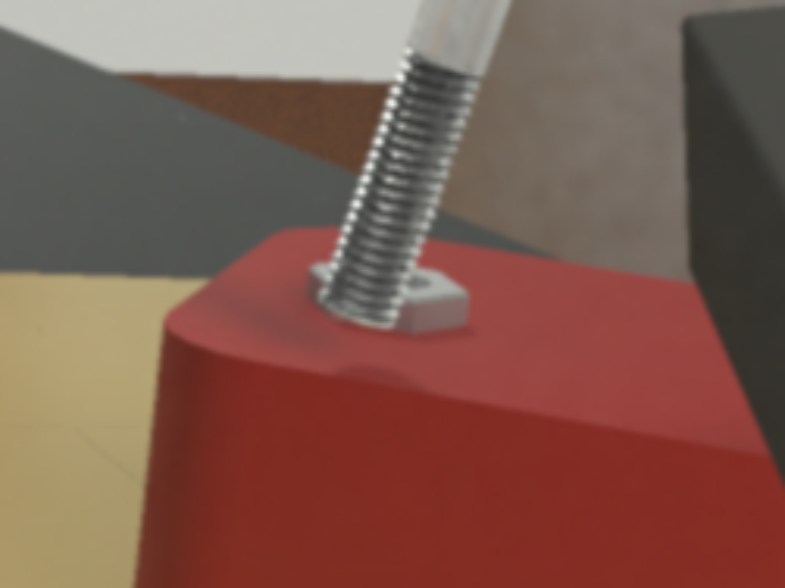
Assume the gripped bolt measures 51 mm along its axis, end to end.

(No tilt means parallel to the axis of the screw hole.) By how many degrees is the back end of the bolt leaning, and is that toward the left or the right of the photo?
12.5°, toward the right.
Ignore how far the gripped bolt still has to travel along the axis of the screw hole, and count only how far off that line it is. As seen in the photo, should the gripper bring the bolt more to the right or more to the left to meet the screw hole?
It should bring it more to the right.
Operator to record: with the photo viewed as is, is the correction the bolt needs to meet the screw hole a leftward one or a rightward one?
Rightward
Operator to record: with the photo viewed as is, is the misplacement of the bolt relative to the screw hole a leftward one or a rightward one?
Leftward
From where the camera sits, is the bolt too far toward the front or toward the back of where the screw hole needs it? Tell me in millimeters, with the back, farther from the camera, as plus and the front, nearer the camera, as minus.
-21.4 mm
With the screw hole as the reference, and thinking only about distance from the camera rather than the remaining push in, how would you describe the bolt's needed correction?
Further from the camera
